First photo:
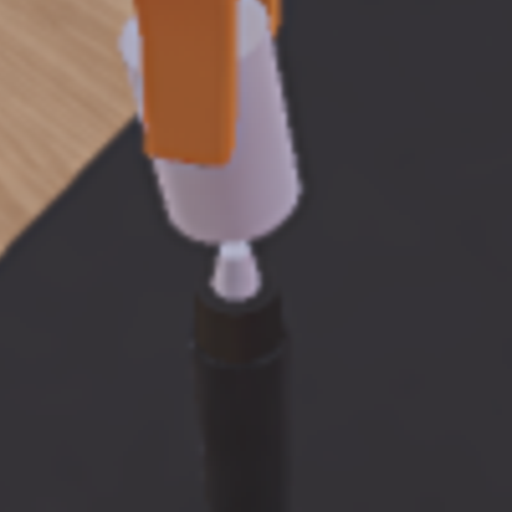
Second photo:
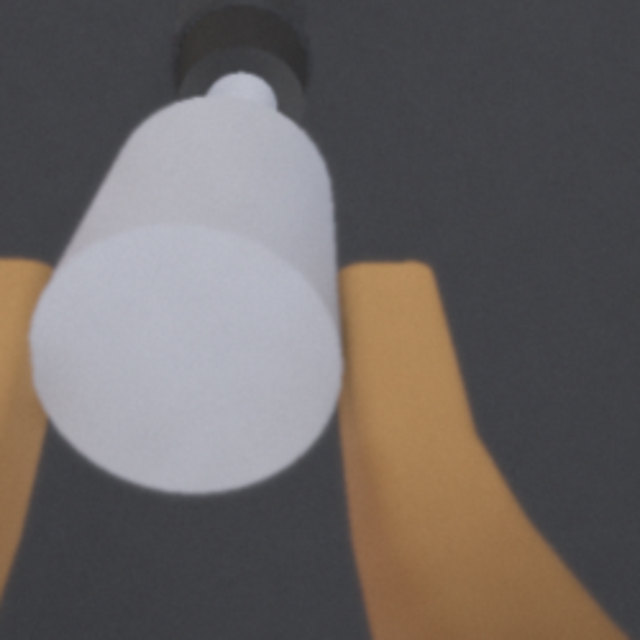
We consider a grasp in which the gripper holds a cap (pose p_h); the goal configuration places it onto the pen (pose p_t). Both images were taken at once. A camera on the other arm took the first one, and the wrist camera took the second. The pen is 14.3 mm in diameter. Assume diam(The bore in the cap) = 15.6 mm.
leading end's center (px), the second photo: (220, 200)
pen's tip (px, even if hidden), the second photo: (240, 136)

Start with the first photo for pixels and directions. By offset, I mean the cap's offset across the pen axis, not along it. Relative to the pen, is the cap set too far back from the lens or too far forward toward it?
Too far forward toward the lens, 2 mm.

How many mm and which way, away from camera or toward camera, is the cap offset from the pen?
2 mm toward the camera.
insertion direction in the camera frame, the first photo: [-0.04, 0.72, 0.70]
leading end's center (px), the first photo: (233, 196)
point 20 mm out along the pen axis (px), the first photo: (231, 147)
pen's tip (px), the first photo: (235, 249)
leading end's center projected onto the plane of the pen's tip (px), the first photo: (235, 257)
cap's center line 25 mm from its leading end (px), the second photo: (190, 335)
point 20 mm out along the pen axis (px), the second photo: (238, 241)
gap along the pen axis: 1.2 cm

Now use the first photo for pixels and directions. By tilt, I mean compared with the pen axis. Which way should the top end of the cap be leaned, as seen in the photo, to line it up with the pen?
Right
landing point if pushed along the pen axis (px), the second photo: (223, 140)
